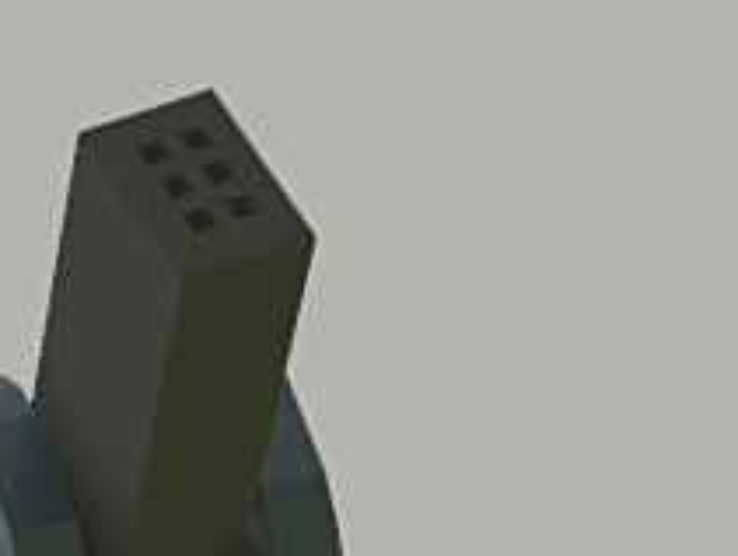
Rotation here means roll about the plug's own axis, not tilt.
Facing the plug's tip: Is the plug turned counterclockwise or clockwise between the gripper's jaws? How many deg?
counterclockwise, 11°

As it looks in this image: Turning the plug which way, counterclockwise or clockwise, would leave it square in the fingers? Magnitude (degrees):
clockwise, 11°

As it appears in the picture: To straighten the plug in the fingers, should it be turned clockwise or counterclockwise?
clockwise

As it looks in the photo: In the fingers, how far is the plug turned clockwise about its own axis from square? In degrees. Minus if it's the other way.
-11
